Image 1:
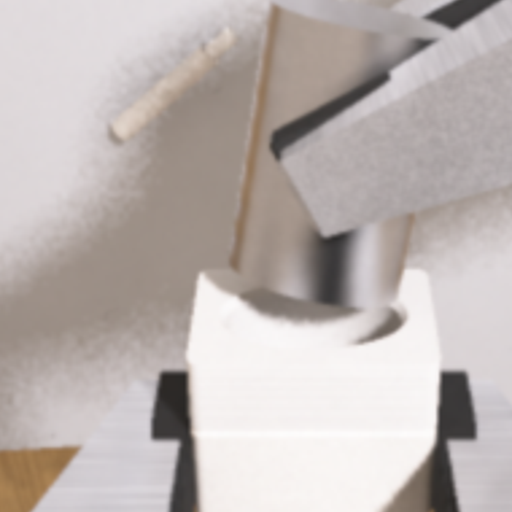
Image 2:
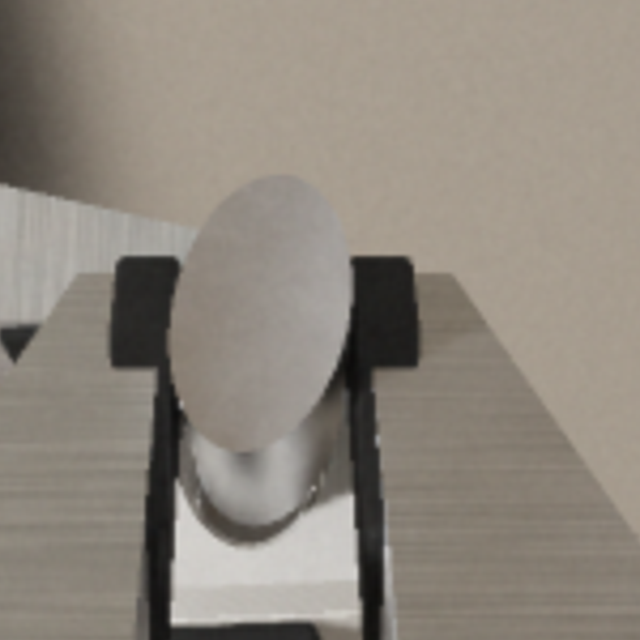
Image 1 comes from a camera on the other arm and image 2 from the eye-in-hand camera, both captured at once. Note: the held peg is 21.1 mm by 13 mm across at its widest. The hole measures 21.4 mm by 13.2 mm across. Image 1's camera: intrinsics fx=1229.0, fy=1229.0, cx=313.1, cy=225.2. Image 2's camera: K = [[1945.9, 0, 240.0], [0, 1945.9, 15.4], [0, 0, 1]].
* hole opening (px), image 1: [313, 314]
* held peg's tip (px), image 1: [313, 278]
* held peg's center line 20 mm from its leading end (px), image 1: [341, 122]
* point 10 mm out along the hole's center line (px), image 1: [313, 242]
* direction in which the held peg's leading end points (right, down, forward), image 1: [-0.16, 0.91, 0.38]
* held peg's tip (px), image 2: [268, 406]
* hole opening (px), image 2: [252, 424]
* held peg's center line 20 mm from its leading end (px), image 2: [264, 351]
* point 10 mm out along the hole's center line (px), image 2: [235, 381]
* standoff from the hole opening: 3.9 mm
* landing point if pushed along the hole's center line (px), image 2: [274, 422]
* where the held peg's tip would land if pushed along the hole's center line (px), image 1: [313, 304]
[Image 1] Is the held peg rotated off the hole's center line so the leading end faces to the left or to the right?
left
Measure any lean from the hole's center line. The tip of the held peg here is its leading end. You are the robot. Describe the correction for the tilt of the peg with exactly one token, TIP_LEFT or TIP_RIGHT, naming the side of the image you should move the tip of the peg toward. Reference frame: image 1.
TIP_RIGHT
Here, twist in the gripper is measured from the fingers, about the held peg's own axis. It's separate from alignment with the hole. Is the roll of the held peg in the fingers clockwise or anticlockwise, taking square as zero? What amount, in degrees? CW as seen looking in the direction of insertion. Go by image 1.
clockwise, 12.2°
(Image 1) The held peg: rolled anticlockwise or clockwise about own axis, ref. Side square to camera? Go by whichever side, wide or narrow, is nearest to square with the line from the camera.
clockwise
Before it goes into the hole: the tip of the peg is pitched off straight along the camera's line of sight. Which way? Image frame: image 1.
Toward the lens
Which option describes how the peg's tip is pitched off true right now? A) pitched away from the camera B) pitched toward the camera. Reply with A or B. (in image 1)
B
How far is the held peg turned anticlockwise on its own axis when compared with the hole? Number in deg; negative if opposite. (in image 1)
-13.0
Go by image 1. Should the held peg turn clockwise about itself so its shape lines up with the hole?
no
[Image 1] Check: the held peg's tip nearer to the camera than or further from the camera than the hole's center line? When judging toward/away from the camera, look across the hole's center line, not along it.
further
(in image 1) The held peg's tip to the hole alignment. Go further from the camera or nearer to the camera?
nearer
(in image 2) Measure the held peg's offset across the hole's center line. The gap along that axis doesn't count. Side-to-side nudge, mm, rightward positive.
-1.9 mm
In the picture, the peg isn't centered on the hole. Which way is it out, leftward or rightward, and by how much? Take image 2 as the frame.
Rightward, 1.9 mm
